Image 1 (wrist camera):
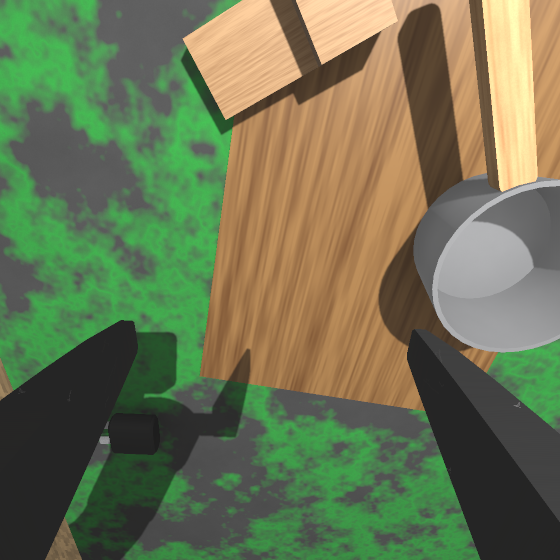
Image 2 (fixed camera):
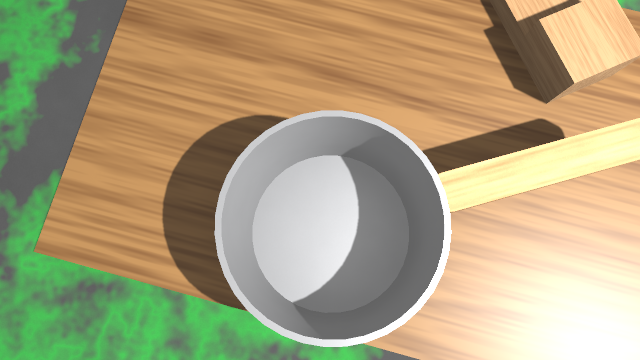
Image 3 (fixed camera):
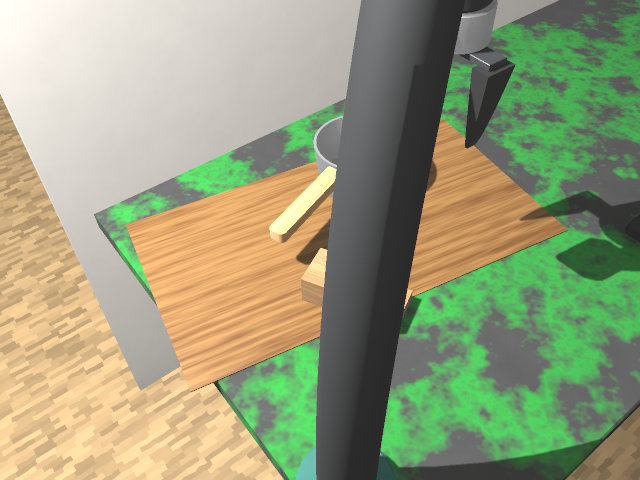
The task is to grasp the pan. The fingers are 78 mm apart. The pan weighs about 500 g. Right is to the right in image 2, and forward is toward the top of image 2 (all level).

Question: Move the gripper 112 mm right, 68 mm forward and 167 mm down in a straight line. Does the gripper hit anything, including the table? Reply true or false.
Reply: false
